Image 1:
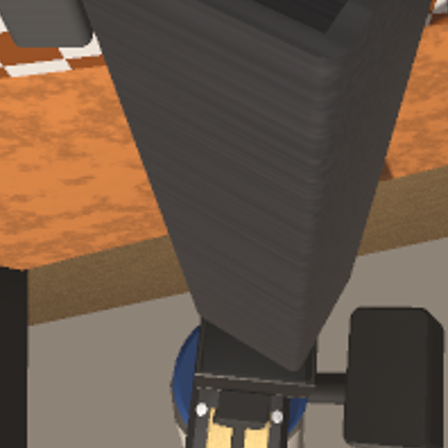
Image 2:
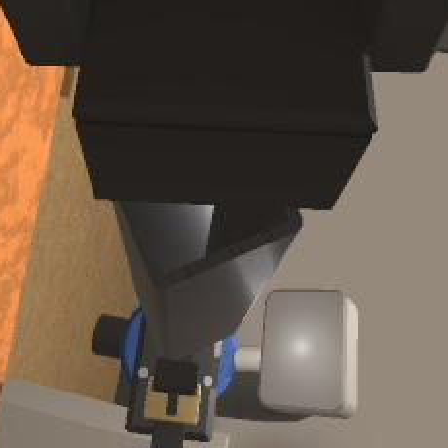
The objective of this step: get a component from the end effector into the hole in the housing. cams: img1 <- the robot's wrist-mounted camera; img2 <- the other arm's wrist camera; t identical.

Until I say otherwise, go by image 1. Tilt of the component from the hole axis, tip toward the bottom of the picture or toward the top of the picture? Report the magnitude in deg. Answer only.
Down, 0.6°

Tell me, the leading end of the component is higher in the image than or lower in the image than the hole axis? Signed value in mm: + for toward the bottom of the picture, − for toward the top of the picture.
-1.4

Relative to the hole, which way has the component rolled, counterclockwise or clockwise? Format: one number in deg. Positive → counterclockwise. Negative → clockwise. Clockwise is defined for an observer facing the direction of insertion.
-26.1

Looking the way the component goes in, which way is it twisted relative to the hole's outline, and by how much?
Clockwise, 26.1°

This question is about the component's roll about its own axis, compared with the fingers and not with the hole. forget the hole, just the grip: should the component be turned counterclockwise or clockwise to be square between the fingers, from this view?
counterclockwise

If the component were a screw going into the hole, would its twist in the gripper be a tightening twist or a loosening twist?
It would be a tightening twist of 30.6 degrees.

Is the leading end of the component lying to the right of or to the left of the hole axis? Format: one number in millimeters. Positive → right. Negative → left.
2.5

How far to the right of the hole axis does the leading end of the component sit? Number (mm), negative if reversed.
2.5

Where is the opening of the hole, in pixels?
[260, 319]

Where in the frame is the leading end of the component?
[274, 291]

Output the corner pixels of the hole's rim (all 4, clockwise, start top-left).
[212, 261], [316, 272], [311, 381], [199, 370]

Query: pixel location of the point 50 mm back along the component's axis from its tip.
[273, 217]

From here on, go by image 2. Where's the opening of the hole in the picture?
[216, 106]

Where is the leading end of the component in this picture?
[199, 186]

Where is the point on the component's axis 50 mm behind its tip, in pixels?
[192, 255]

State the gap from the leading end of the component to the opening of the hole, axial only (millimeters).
24.1 mm

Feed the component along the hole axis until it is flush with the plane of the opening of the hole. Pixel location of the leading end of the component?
[205, 119]

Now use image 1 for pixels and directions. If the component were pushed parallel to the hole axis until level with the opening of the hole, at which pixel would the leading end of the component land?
[268, 314]
